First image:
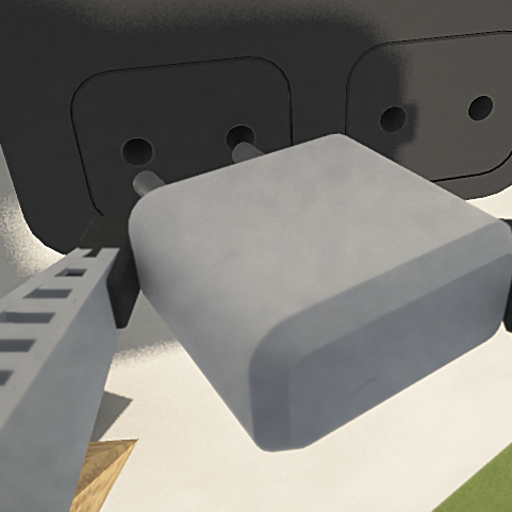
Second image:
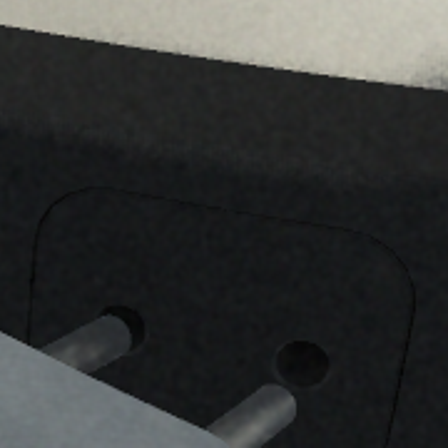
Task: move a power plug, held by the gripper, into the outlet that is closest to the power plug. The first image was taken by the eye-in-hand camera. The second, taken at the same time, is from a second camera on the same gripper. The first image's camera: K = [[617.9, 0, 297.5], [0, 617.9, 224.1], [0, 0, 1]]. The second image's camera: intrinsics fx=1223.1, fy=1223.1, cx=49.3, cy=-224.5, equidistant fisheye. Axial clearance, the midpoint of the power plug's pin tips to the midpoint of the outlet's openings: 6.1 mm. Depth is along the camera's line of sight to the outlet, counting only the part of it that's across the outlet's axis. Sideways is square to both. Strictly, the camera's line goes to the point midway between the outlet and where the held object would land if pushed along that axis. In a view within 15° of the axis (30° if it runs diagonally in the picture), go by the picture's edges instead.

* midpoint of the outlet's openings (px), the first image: (190, 146)
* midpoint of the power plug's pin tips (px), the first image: (194, 166)
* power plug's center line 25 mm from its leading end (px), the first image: (268, 227)
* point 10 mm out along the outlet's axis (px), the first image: (196, 171)
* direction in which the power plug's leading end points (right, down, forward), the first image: [-0.56, -0.44, 0.70]
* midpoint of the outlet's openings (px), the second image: (209, 348)
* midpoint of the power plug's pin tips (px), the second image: (194, 367)
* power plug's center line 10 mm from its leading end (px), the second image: (131, 408)
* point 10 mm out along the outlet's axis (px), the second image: (183, 395)
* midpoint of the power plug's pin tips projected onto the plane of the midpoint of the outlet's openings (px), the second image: (210, 339)
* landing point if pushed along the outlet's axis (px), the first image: (191, 151)
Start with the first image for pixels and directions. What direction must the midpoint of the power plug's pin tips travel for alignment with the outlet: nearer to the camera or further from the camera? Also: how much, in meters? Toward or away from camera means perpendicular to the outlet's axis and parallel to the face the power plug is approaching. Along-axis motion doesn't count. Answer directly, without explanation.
0.0011 m nearer
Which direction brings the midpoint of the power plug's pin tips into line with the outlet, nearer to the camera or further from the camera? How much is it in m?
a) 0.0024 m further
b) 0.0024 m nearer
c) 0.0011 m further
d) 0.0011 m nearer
d
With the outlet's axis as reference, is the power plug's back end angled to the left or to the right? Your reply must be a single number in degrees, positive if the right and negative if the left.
20
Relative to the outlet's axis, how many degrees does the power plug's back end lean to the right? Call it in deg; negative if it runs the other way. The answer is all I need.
20
